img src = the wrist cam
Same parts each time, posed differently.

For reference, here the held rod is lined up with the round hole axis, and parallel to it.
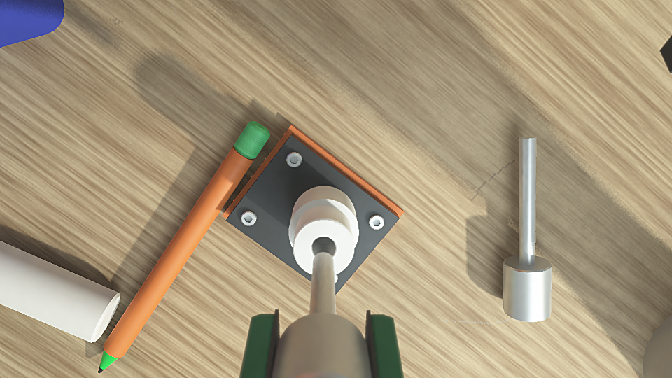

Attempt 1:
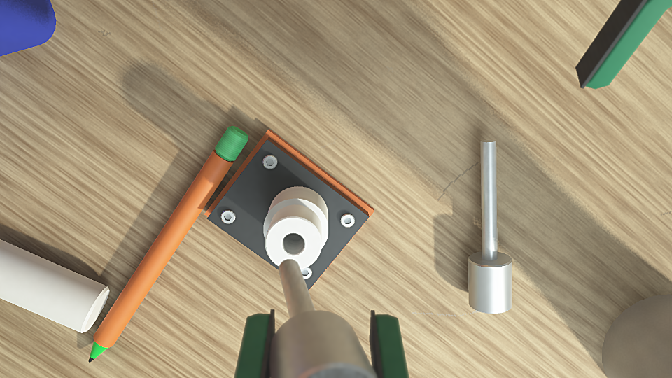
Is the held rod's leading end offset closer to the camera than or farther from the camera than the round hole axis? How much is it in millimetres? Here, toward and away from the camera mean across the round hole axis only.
closer, 1.5 mm
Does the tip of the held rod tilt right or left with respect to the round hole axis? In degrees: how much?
left, 8.9°
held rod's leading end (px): [289, 269]
